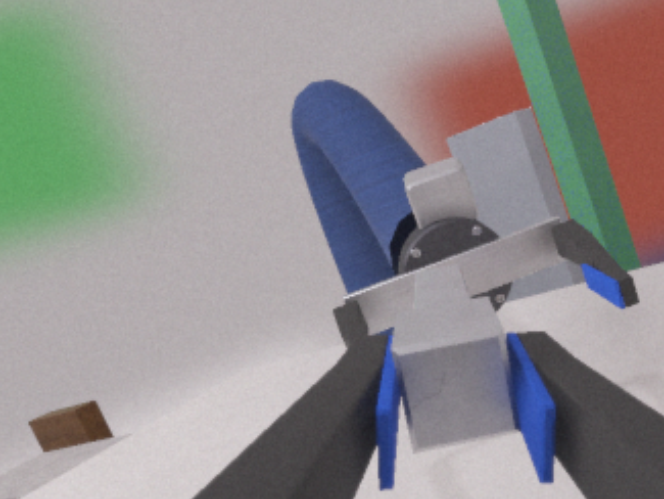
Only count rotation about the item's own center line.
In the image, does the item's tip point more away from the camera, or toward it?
away
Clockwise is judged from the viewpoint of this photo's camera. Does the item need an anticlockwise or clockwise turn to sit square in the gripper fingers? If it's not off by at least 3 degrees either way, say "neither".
clockwise
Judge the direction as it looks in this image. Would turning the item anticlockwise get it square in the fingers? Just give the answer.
no
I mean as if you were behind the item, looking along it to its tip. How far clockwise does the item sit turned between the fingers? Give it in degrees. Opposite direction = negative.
-10
